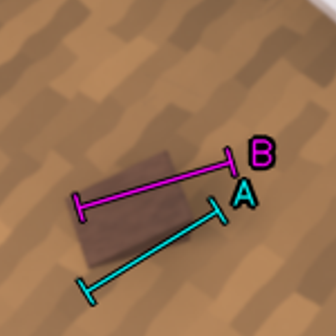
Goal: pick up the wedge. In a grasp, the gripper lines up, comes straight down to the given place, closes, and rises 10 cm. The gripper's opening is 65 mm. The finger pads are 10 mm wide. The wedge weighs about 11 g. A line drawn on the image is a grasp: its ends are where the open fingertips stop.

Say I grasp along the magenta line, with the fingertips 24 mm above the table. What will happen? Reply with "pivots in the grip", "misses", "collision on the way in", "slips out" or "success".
misses
